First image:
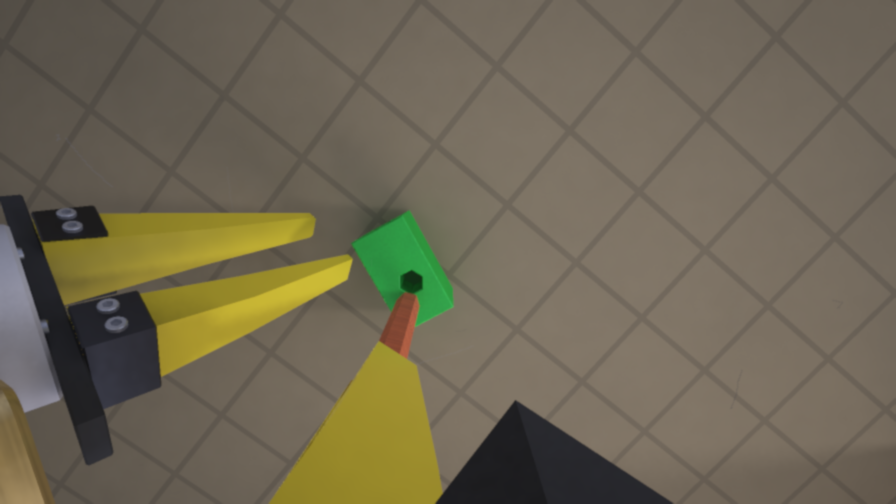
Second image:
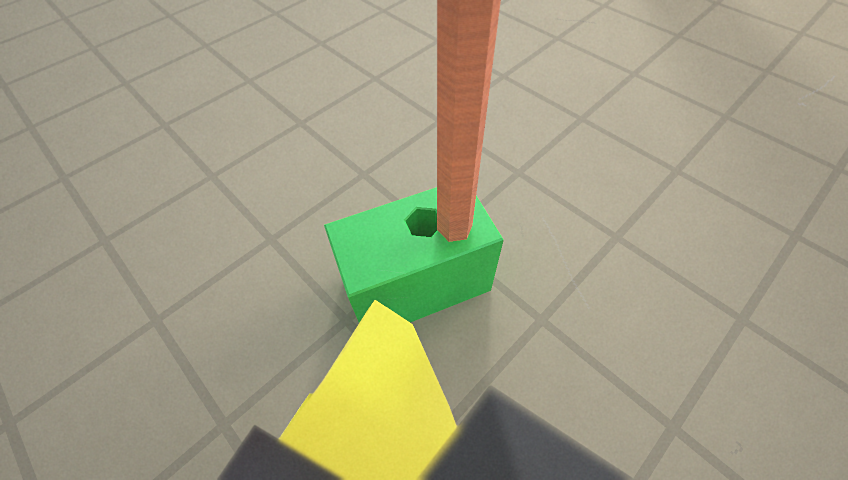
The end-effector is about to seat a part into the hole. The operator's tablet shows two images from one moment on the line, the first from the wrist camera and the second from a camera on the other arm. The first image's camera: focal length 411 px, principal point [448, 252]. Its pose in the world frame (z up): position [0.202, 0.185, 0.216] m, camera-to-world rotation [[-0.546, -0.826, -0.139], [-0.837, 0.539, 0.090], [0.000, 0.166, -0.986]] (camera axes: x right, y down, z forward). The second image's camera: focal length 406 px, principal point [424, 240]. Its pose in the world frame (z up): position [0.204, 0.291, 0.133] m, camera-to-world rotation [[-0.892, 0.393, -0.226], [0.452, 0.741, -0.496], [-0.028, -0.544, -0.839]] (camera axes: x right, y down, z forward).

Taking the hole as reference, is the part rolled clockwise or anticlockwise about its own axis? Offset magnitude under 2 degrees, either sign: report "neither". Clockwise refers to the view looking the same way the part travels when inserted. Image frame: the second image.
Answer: anticlockwise
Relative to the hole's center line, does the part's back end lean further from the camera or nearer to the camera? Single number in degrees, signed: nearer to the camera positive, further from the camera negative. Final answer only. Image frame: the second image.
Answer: 0.0
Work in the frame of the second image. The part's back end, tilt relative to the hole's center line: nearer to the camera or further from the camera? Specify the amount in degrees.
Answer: 0.0 degrees
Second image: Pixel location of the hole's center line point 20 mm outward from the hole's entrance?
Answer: [421, 178]
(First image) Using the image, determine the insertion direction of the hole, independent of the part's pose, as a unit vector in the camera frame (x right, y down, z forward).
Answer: [0.00, -0.17, 0.99]
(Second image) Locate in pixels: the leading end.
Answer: [454, 227]
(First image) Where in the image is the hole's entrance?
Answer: [411, 282]
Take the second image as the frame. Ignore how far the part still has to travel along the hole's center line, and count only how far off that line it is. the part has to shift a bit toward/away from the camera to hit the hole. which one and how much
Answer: away, 2 mm
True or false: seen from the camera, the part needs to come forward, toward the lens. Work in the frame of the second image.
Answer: False
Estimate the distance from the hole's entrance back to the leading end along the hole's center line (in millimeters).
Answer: 0
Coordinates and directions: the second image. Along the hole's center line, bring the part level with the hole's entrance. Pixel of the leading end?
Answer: [454, 228]
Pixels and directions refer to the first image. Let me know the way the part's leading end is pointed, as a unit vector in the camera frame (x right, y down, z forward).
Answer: [0.00, -0.17, 0.99]
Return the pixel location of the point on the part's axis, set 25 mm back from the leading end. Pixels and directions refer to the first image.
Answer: [402, 320]
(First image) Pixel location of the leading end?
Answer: [408, 303]
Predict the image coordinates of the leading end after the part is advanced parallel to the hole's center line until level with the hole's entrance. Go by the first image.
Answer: [408, 302]
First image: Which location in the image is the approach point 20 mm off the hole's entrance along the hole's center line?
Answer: [406, 294]
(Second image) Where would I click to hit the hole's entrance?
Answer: [423, 221]
